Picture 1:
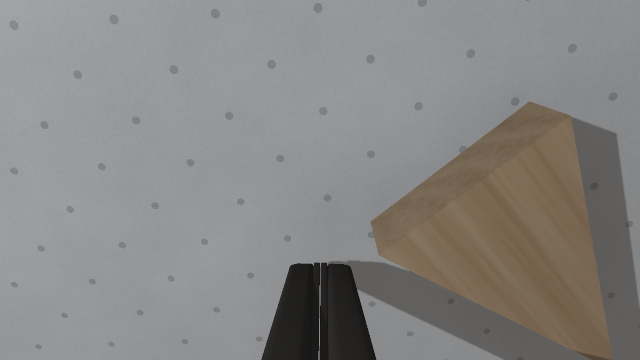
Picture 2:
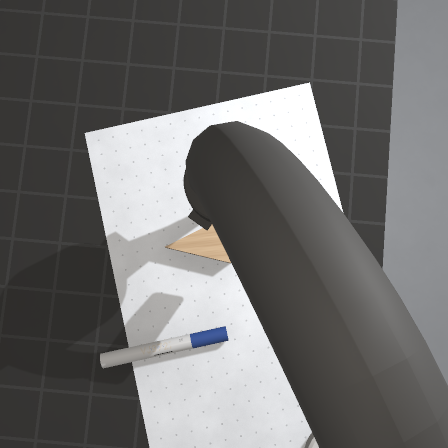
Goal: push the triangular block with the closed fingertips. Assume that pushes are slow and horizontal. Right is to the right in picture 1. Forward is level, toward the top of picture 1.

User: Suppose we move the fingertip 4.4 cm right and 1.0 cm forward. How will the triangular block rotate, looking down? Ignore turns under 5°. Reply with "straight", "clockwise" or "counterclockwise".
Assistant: clockwise

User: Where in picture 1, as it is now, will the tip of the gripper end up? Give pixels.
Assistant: (487, 238)

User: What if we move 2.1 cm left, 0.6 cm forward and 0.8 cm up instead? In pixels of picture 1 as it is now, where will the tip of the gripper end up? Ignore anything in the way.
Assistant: (236, 266)

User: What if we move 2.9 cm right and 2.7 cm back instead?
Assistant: (416, 346)
